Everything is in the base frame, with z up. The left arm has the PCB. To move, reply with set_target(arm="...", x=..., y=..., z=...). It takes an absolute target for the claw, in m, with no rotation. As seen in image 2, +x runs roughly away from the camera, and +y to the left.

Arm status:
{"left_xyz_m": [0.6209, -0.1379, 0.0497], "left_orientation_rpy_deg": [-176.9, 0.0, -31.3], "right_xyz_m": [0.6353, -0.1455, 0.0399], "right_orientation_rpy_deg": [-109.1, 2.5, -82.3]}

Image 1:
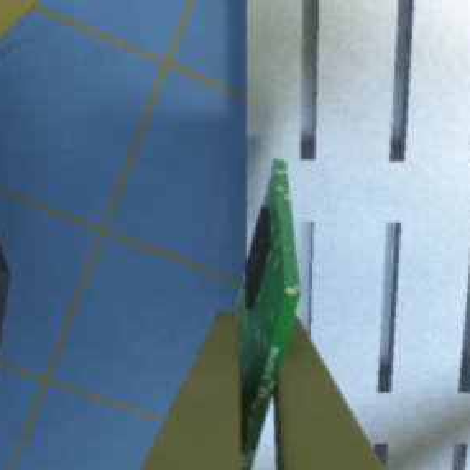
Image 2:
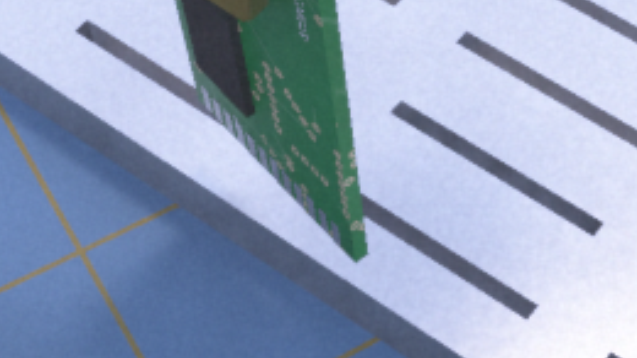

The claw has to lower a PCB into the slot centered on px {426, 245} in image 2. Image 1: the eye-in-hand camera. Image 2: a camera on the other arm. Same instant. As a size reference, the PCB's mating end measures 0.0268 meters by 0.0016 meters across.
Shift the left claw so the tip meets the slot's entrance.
set_target(arm="left", x=0.6204, y=-0.1528, z=0.0392)
